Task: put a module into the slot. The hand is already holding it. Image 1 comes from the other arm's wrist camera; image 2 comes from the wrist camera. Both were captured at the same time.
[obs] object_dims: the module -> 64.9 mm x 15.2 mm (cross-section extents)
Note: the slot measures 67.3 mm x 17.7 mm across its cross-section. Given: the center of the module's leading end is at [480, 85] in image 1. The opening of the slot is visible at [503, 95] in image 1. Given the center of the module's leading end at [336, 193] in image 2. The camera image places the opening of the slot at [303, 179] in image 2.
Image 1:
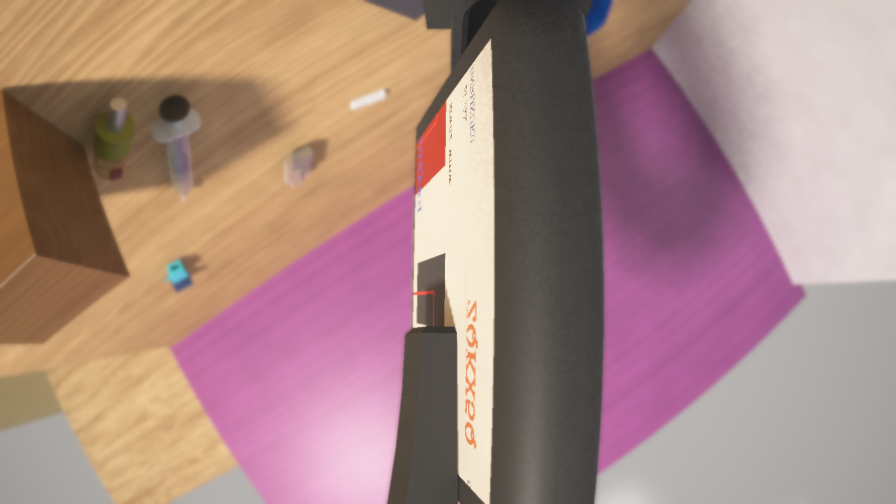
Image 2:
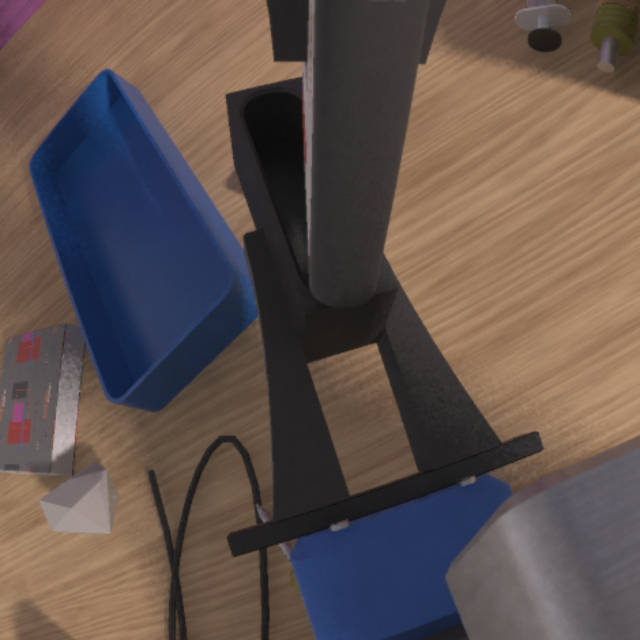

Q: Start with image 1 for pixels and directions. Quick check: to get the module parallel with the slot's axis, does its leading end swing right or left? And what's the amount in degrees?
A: 1° left
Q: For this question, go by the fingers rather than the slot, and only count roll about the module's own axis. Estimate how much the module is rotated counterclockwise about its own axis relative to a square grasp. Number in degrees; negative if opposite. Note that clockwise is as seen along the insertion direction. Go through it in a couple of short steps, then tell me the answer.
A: Across its leading end, its midline runs from [445, 80] to [514, 91]
Square in the fingers, that would run from [445, 80] to [514, 91]
So it's rolled about 0°
Answer: 0
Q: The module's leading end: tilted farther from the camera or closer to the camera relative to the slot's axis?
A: Closer
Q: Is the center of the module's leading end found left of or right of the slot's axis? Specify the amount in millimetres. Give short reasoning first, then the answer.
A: Leading end at [480, 85], slot at [503, 95]
Gap along the axis ≈ 2.7 mm
Pushed straight in, it lands at [480, 75]
Its miss has a component of 21.5 px left
Scale that way ≈ 4.6 px/mm
Offset = 21.5 / 4.6 = 4.7 mm
Answer: 4.7 mm left
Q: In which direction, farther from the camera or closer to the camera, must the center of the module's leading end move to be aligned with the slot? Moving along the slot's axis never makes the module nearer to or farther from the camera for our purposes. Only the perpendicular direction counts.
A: Farther
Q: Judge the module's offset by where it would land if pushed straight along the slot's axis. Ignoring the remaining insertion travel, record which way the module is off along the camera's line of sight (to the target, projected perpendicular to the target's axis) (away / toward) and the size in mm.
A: Toward, 9.1 mm
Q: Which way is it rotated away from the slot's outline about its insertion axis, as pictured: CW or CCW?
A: CW
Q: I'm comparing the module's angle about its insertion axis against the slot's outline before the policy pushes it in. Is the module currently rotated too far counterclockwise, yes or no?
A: No.
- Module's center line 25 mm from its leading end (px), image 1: [481, 202]
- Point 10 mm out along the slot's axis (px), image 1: [505, 135]
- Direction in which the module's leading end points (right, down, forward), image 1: [0.01, -0.99, 0.11]
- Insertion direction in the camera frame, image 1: [0.00, -0.98, 0.19]
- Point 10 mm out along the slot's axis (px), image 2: [304, 155]
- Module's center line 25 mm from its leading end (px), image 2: [341, 121]
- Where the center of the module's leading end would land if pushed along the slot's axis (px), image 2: [335, 199]
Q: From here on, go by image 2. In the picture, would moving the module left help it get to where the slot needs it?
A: Yes
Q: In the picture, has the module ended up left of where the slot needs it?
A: No
